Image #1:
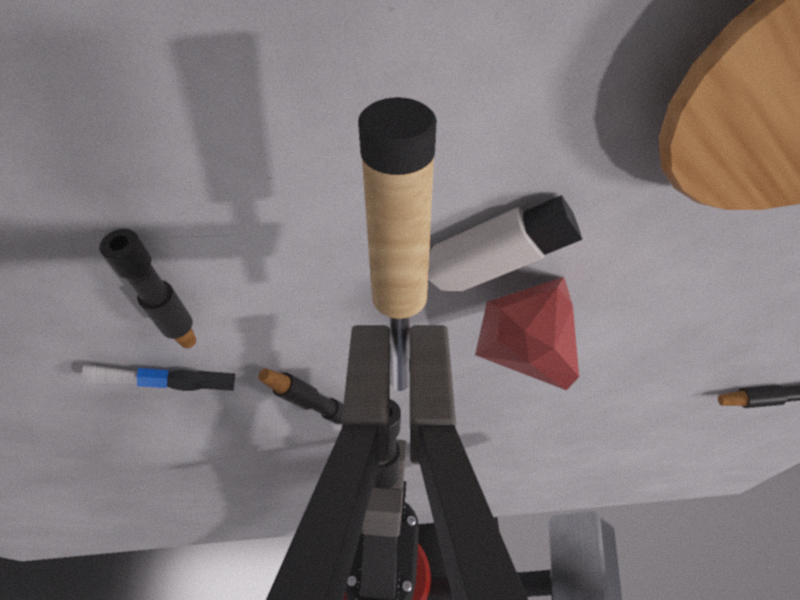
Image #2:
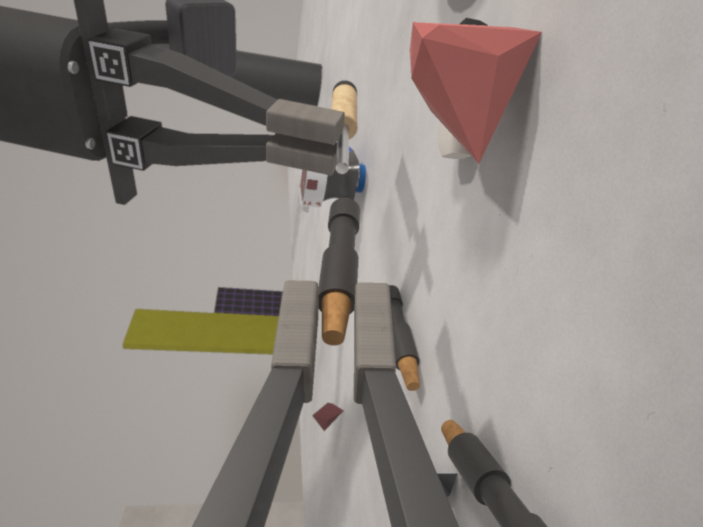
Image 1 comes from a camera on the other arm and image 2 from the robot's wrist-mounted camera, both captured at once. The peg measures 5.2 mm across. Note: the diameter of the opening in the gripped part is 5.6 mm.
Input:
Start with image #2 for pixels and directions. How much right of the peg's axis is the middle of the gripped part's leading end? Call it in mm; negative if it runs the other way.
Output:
1.7
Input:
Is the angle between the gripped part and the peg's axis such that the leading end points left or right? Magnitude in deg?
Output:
right, 2 deg
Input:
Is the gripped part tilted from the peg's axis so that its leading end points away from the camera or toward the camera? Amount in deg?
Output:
toward, 1 deg
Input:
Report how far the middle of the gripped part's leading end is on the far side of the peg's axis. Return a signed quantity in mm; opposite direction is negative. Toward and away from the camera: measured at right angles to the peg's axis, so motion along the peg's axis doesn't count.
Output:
5.7
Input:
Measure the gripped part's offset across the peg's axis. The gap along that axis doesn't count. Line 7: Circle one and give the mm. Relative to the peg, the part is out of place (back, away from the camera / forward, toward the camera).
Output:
Back, away from the camera, 5.7 mm
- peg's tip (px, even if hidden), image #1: [400, 384]
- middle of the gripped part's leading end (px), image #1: [383, 412]
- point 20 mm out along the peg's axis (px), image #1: [400, 415]
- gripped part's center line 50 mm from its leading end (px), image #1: [383, 474]
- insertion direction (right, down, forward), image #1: [0.00, -0.62, -0.78]
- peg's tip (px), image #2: [342, 168]
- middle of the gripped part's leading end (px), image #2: [345, 210]
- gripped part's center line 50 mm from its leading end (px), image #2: [336, 302]
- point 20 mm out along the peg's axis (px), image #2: [341, 193]
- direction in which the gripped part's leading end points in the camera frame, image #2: [0.03, -0.63, 0.78]
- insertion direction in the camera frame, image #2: [0.00, -0.61, 0.79]
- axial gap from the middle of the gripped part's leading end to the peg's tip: 22.3 mm
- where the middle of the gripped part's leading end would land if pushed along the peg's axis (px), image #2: [345, 181]
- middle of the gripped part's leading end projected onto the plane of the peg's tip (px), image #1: [381, 377]
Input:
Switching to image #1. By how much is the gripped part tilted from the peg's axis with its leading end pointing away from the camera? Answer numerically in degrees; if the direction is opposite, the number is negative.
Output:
2
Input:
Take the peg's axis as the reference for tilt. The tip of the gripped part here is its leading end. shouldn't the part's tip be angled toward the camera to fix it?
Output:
yes
